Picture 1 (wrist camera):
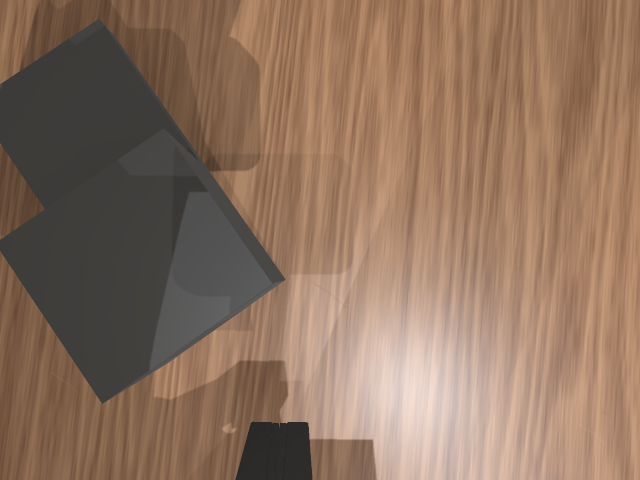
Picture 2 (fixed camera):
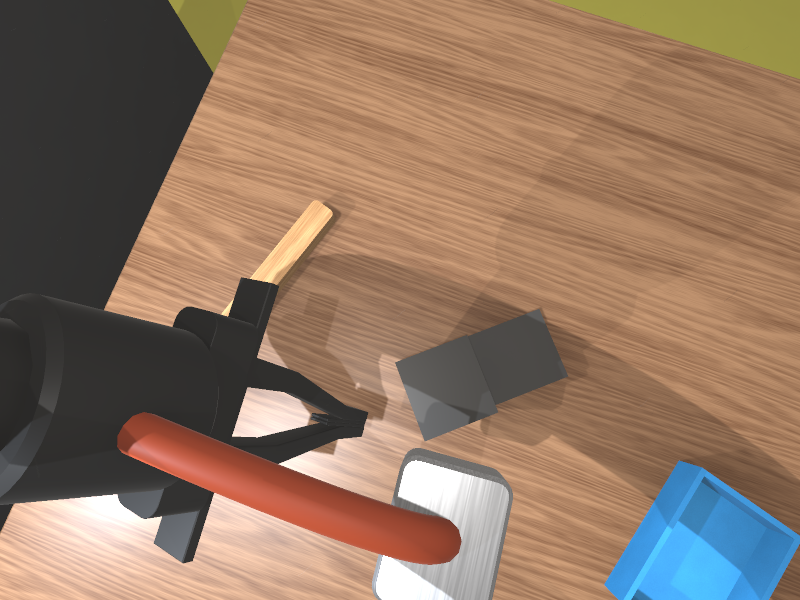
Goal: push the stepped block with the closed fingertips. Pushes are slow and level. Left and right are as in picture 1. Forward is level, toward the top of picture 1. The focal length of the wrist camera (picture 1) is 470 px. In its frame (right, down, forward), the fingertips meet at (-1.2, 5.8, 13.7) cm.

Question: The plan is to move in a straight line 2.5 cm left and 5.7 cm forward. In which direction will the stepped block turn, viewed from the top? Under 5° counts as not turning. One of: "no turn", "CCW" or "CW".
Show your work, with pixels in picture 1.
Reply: The push goes from (280, 438) to (197, 242).
In picture 1, it goes mostly up.
The center of mass is at (146, 228). Projected to the push's height, it's at (129, 224).
The push's line passes right of the center of mass.
Pushing up, right of the center of mass, turns it counterclockwise.
Answer: CCW

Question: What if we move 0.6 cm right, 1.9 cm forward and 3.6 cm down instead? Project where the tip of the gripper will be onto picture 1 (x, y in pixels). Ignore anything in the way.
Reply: (305, 351)

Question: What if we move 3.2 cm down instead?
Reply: (286, 406)

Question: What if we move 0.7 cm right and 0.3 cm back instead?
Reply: (305, 450)

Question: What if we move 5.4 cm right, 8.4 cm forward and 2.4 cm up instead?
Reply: (488, 132)

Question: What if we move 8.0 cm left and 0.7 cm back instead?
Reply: (4, 464)

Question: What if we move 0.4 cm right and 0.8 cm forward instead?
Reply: (295, 409)

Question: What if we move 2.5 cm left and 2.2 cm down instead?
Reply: (210, 415)
